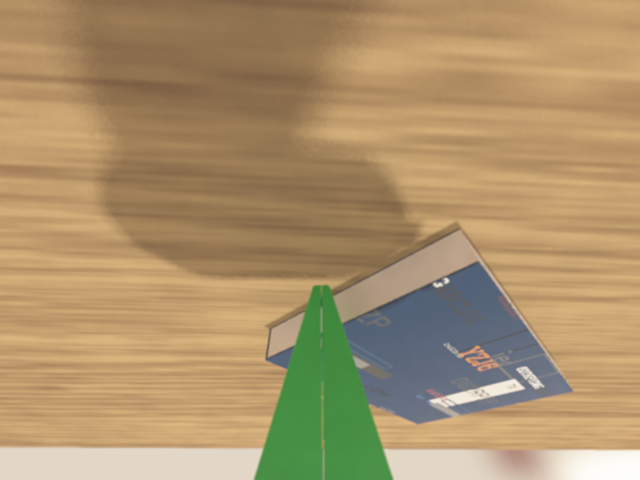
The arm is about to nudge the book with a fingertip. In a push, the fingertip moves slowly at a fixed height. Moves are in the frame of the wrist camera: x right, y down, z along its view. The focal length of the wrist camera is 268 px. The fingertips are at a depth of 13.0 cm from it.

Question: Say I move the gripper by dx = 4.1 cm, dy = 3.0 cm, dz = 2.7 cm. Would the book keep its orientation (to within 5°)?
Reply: Yes.

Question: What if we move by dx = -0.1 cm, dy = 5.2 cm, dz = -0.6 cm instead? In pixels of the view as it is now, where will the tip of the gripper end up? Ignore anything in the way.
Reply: (319, 405)

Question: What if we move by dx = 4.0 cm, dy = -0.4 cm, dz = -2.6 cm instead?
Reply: (425, 292)
